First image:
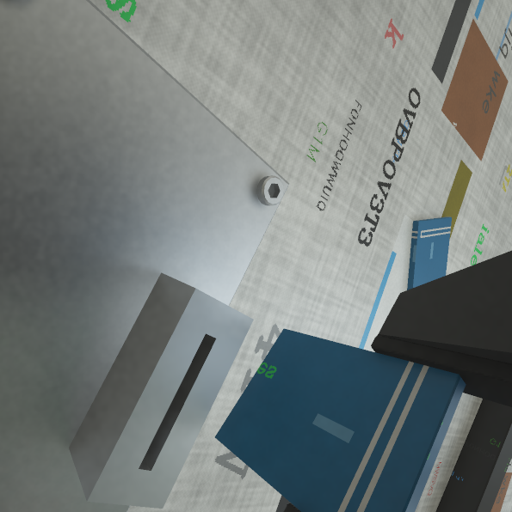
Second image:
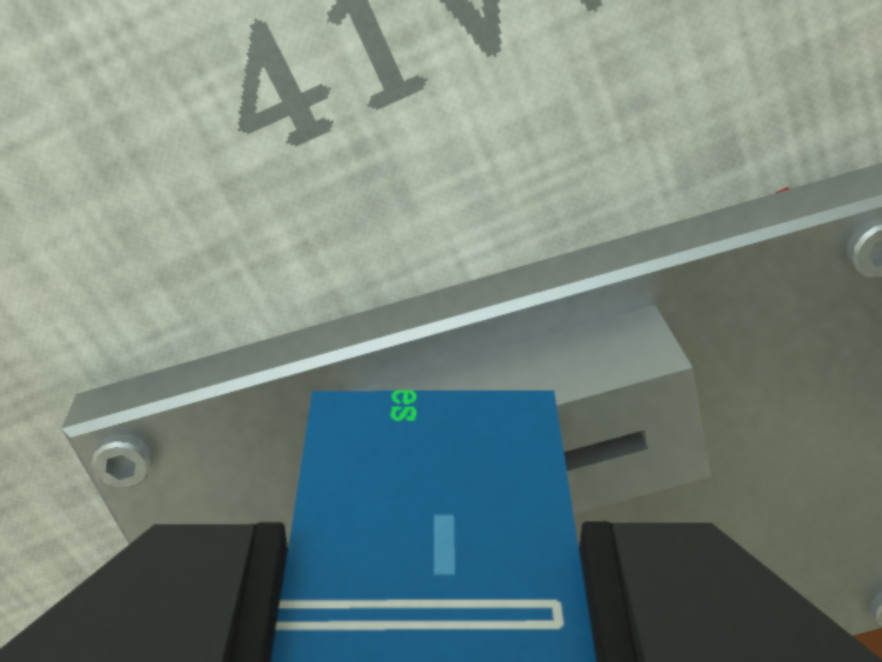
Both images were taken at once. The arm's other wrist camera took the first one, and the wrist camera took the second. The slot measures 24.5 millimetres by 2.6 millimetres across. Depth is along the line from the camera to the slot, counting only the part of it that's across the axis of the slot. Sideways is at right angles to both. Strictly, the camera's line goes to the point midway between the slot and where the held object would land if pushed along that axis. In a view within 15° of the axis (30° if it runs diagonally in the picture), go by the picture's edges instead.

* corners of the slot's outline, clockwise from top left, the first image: (205, 333), (216, 338), (151, 470), (138, 468)
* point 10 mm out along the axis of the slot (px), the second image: (553, 532)
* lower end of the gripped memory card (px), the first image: (253, 382)
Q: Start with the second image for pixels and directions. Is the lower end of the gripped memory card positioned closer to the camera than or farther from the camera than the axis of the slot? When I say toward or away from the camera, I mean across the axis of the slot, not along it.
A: closer
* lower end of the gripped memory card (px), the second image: (433, 397)
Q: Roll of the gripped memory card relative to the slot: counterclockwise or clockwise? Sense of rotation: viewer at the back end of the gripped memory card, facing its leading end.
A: clockwise
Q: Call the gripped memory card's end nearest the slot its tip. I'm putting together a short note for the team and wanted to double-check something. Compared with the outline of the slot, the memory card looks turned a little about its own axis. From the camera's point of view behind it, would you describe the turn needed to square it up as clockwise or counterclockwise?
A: Counterclockwise
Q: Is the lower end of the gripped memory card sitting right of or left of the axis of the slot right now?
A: left
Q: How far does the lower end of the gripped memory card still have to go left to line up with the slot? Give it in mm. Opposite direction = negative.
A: -8.7
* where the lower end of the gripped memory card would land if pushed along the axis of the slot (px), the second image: (432, 390)
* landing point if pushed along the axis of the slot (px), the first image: (249, 379)
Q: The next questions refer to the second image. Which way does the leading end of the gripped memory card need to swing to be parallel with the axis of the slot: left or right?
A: left
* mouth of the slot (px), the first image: (178, 401)
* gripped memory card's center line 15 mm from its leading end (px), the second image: (433, 509)
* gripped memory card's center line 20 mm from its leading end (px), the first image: (339, 426)
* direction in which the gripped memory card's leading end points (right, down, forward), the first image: [-0.49, 0.00, 0.87]
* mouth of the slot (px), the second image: (535, 469)
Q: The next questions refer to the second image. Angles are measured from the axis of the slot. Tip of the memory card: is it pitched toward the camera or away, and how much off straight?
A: Toward, 6.3°
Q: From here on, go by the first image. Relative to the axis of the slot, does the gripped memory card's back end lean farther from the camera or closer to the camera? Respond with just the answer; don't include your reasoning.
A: closer
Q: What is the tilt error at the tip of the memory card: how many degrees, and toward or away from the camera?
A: 7.4° away from the camera
